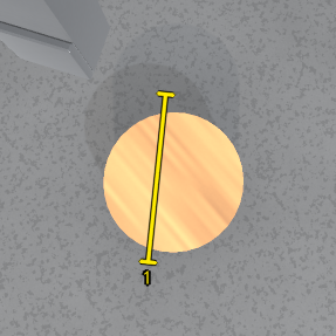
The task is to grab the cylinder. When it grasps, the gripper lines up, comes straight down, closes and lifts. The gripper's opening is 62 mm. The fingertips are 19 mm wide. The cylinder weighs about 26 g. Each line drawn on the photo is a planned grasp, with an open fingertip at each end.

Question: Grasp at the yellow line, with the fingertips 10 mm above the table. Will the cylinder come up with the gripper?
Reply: Yes.
